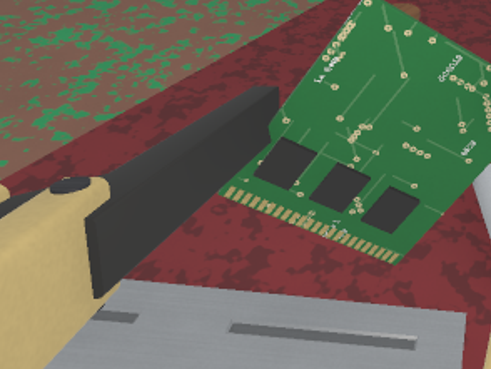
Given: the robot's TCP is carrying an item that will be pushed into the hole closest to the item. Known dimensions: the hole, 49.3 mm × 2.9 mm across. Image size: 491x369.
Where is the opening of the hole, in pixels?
(323, 334)

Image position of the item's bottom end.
(312, 230)

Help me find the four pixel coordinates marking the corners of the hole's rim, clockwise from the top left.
(233, 320), (415, 338), (413, 348), (228, 330)

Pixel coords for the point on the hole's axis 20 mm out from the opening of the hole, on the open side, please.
(324, 281)

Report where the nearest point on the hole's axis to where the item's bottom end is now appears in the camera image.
(324, 231)

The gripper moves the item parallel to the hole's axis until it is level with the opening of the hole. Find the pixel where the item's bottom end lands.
(311, 333)

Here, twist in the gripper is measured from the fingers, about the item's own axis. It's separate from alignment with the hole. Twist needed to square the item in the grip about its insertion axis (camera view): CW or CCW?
CW

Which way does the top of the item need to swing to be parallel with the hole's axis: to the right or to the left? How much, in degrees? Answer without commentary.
30 degrees left

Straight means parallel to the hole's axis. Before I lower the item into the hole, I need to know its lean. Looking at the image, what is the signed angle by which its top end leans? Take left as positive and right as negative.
-30°

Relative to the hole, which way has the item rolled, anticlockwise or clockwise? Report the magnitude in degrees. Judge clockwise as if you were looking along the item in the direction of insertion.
9 degrees anticlockwise

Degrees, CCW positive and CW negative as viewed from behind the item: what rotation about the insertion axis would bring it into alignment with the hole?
-9°

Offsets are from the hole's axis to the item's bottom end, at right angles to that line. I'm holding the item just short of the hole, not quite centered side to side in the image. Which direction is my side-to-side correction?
Rightward.

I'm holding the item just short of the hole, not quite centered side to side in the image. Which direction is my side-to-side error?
Leftward.
